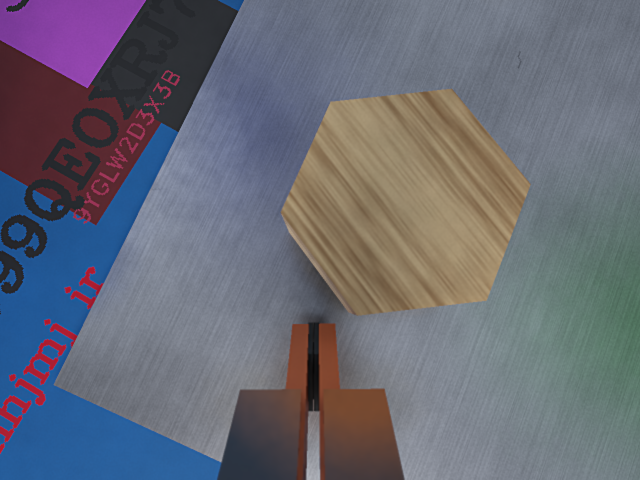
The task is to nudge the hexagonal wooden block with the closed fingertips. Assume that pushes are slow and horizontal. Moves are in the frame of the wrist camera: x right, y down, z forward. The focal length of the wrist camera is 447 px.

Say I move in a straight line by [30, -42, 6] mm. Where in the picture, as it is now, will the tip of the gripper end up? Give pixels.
[397, 231]

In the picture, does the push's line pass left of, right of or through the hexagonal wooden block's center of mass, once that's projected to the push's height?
Right of it

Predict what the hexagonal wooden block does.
It slides, and turns counterclockwise by about 15° (seen from above).

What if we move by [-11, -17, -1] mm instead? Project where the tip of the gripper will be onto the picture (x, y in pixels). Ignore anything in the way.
[281, 301]
